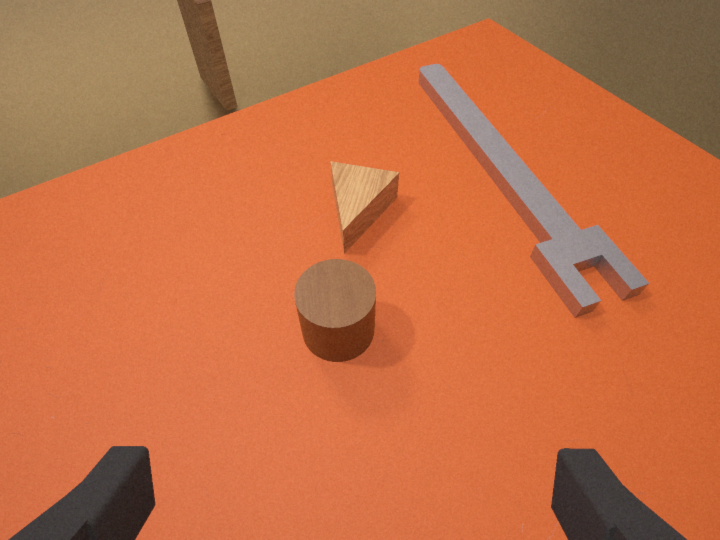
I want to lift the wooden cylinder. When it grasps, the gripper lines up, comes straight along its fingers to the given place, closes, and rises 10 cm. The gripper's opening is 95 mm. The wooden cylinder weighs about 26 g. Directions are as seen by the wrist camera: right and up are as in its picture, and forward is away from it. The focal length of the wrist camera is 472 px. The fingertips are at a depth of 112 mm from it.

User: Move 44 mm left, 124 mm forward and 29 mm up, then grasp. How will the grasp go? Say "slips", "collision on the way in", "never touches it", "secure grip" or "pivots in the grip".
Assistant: collision on the way in

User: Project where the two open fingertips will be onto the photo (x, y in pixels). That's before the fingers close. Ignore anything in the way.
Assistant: (172, 310) and (363, 310)

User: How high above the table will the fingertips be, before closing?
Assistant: 22 mm

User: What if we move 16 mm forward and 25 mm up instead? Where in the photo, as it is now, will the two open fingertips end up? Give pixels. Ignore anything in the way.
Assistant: (178, 357) and (529, 358)

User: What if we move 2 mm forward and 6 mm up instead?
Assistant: (156, 448) and (549, 450)

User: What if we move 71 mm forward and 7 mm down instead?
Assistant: (233, 415) and (478, 416)

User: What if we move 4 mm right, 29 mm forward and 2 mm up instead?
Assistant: (209, 427) and (527, 428)

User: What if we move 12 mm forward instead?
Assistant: (173, 456) and (534, 458)
